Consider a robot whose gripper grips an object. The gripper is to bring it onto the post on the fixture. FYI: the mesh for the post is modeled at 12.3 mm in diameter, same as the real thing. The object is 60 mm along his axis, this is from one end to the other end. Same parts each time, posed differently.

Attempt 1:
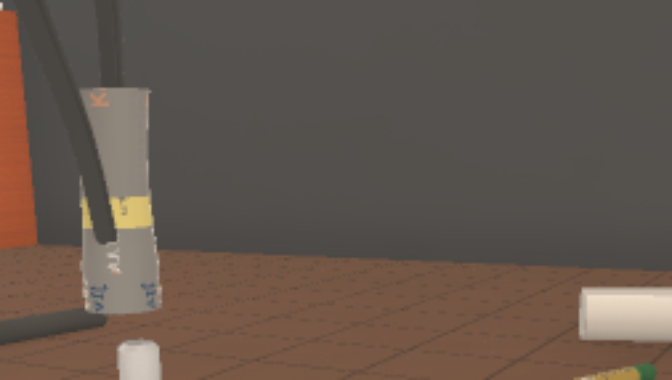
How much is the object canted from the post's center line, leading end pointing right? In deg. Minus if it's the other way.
0.1

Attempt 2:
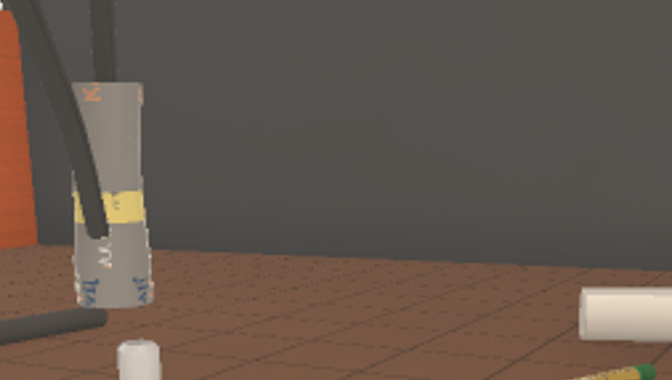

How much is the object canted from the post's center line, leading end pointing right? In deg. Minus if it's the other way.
-0.3

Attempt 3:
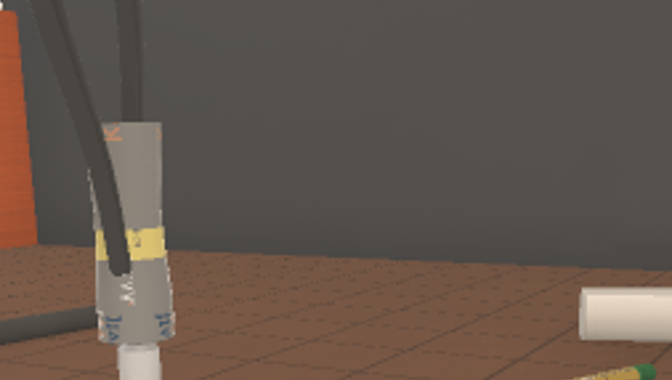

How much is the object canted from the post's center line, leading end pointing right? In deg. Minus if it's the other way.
0.8

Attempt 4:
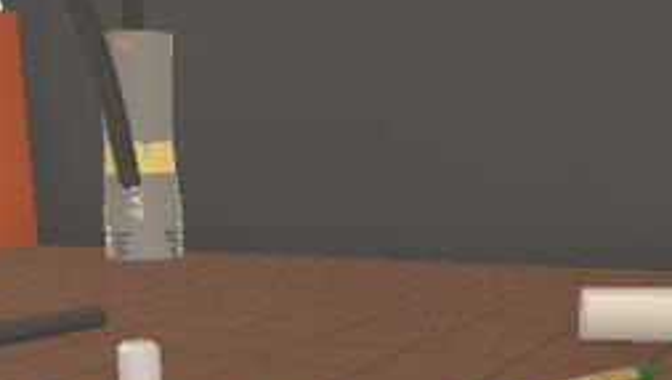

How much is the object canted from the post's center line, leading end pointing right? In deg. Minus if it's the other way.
0.0

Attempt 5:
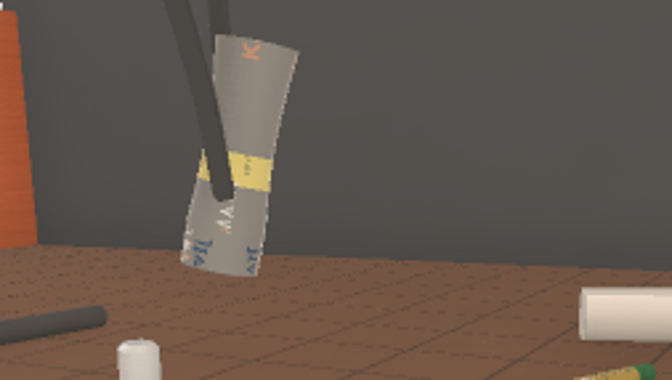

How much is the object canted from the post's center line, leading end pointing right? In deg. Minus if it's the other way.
-11.9

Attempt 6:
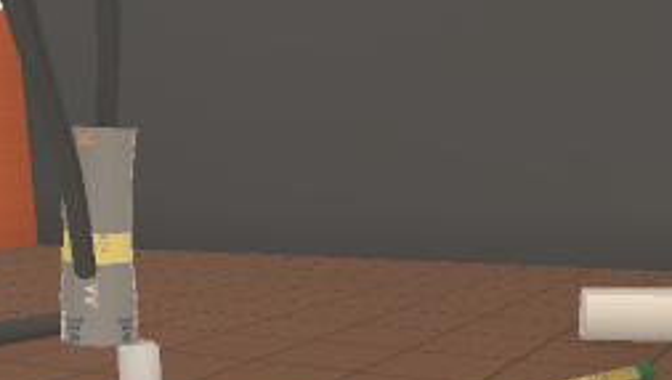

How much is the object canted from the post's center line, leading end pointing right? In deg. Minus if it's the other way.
-3.3

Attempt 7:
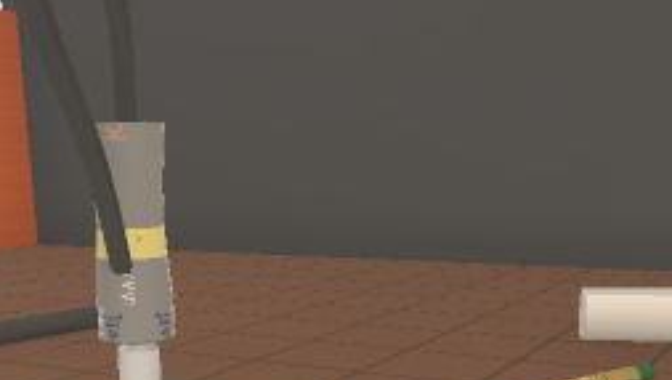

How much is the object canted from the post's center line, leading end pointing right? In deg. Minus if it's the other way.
0.0

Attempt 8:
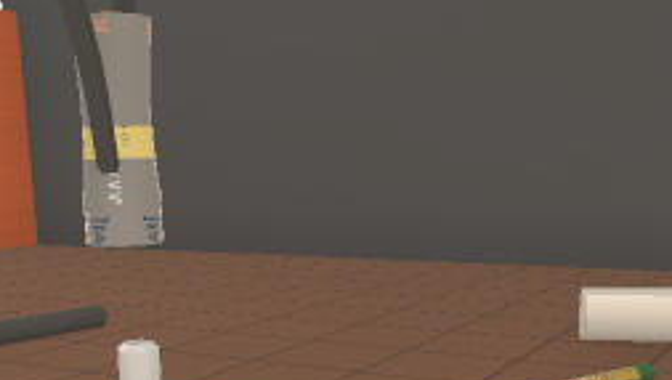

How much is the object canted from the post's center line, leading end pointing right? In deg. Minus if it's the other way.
0.0
